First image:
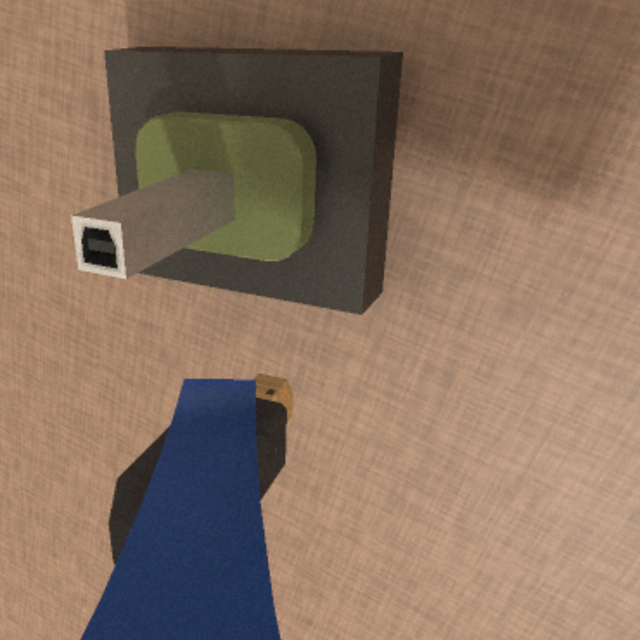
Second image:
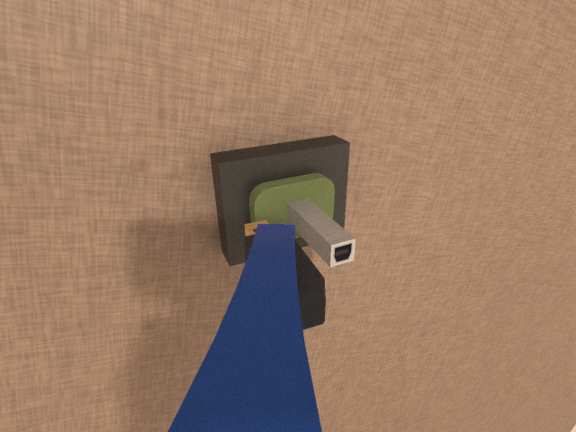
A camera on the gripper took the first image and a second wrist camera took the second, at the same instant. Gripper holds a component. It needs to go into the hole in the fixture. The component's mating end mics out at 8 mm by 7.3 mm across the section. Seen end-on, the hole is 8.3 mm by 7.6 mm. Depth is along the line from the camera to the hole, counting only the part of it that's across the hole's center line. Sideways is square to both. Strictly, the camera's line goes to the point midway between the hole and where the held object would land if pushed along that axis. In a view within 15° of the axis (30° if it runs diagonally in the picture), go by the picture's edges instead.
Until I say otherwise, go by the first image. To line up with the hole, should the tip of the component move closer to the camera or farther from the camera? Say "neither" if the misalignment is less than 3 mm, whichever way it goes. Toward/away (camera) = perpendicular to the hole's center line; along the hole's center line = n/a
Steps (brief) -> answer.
The first image: tip at (273, 392), hole at (98, 247)
The second image: tip at (255, 230), hole at (342, 253)
Let g be the gap along the axis, d the offset away from the first image's camera, and s the offset downward in the first image
s ≈ 41.2 mm
In the first image it looks -16.8 mm out along the axis: 0.69 g + 0.71 d - 0.16 s = -16.8
In the second image it looks 15.5 mm across the axis (down is positive): -1.0 d - 0.02 s = 15.5
Solving: g = 2.0 mm, d = -16.3 mm
Answer: Farther
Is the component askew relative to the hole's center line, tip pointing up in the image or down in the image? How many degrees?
2° up
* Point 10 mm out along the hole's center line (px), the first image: (64, 263)
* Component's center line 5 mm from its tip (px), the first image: (262, 405)
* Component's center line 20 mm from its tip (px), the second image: (274, 261)
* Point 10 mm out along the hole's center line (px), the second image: (356, 265)
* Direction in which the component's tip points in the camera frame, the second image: [-0.36, -0.44, 0.82]
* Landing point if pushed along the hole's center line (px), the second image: (254, 228)
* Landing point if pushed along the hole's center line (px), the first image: (277, 388)
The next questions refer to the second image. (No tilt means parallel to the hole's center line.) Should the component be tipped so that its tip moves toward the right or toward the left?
Its tip should move toward the left.
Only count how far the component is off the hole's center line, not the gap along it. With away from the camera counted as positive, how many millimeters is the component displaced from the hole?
-40.0 mm
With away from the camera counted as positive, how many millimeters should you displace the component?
40.0 mm
